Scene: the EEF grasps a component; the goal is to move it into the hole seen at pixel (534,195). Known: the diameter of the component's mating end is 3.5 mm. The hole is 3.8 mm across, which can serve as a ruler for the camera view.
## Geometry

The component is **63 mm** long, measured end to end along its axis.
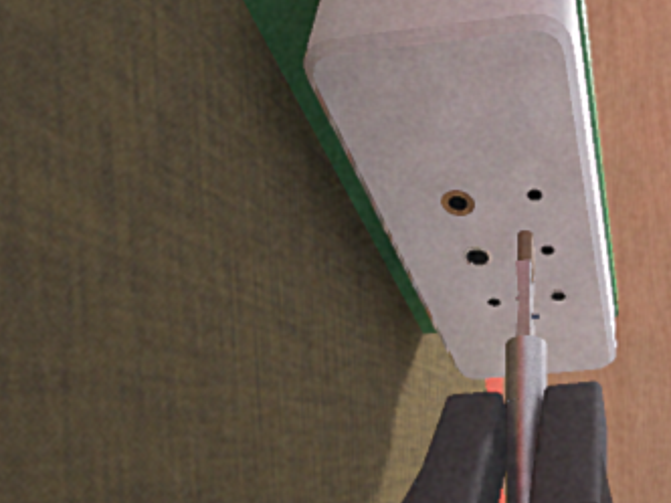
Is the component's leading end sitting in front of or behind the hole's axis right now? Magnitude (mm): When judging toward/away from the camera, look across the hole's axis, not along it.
8.2 mm in front

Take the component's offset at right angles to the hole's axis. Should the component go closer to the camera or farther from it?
Farther

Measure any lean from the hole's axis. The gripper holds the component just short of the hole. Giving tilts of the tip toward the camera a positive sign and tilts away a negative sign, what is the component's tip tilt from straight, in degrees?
+7°
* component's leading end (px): (525, 234)
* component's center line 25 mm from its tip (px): (526, 339)
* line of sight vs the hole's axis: 42 degrees
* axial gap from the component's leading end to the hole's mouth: 20.9 mm
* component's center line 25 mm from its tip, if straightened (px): (523, 330)
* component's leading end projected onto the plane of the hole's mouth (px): (527, 166)
